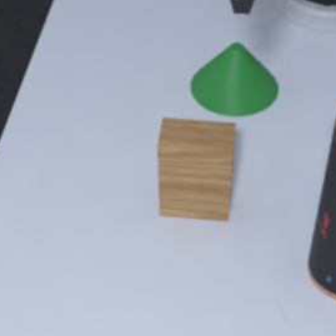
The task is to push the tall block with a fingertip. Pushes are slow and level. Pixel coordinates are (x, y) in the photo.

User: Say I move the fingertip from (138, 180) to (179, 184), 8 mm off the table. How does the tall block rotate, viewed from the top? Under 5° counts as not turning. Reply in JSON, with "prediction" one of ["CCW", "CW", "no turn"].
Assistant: {"prediction": "CW"}
